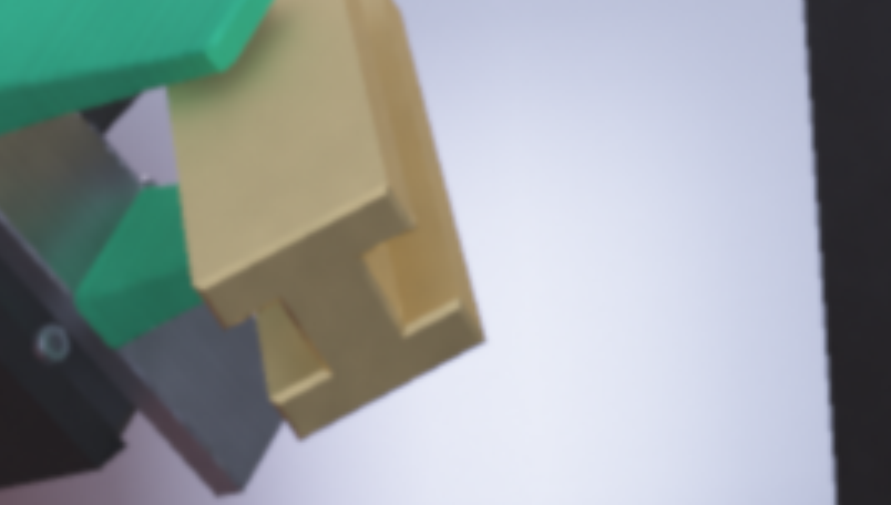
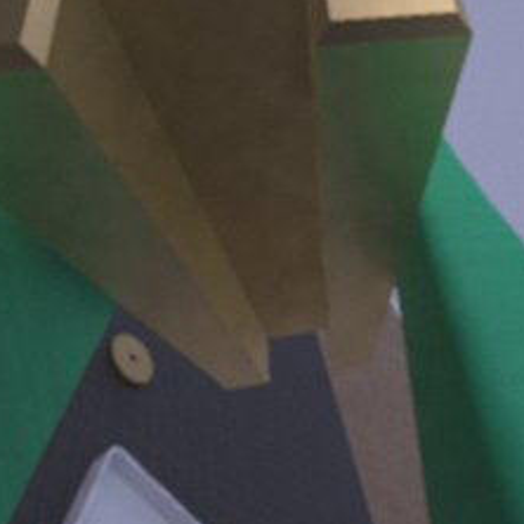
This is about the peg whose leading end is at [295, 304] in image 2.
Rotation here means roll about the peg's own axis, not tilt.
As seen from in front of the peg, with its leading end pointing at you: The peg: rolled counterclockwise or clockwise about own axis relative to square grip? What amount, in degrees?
6° clockwise
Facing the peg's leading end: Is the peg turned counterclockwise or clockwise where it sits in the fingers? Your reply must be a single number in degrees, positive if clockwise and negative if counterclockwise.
6
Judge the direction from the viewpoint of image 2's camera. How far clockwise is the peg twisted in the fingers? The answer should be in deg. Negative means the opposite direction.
-6
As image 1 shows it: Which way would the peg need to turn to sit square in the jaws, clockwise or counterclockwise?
Counterclockwise
